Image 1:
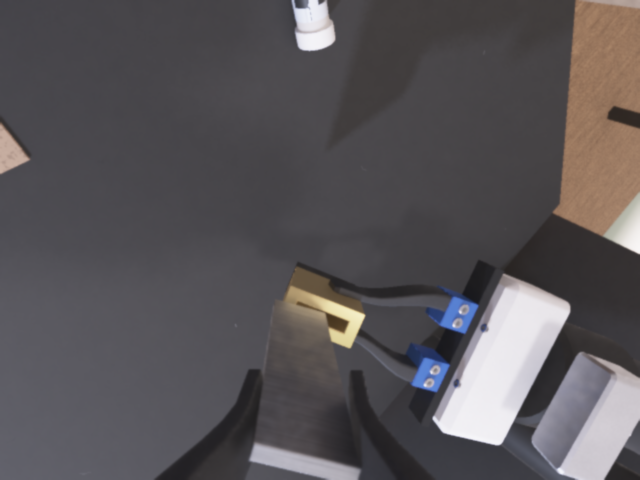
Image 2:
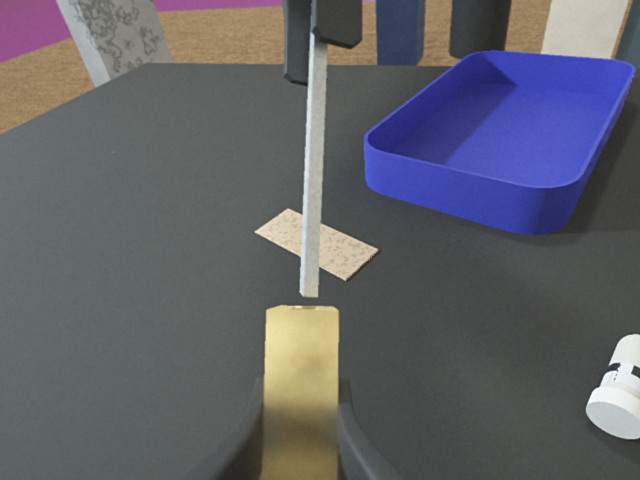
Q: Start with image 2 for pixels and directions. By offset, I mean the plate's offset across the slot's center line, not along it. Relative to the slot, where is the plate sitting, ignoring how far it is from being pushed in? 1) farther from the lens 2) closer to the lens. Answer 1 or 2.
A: 1
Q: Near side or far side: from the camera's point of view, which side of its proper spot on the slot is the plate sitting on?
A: Far side
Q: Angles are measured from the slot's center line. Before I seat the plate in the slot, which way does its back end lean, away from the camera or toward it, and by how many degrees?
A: Toward the camera, by 4 degrees.
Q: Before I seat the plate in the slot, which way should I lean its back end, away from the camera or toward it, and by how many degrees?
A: Away from the camera, by 4 degrees.
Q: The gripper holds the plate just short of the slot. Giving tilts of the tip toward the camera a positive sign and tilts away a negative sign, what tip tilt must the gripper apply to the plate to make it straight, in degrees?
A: +4°
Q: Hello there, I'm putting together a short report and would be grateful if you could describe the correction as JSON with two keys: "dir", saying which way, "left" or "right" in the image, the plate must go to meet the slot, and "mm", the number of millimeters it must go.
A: {"dir": "left", "mm": 0.8}
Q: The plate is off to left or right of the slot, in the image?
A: Right
